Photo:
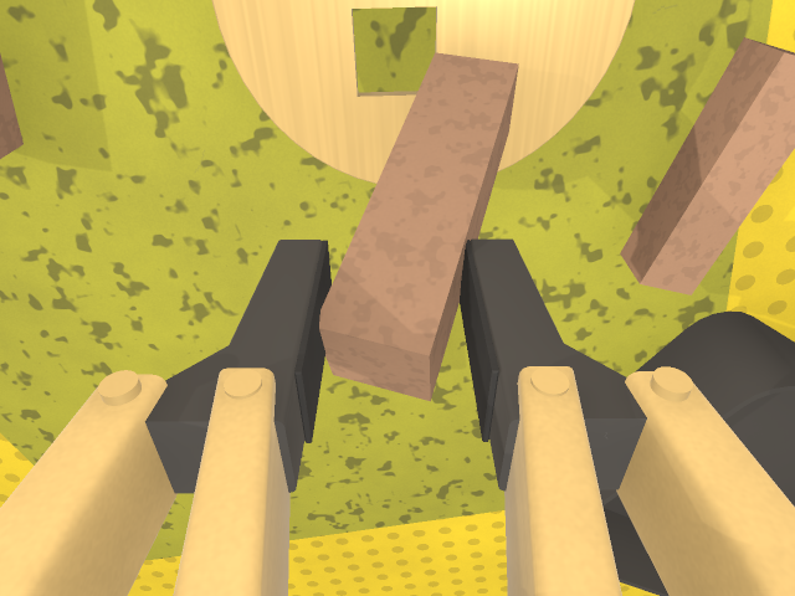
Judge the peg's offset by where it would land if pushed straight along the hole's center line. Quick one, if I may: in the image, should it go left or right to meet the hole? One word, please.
left
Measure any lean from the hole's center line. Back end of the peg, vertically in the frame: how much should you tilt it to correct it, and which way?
22°, up
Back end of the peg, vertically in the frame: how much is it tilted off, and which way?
22°, down
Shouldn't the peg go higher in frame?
Yes
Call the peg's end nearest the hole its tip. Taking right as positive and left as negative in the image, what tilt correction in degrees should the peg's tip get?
-18°
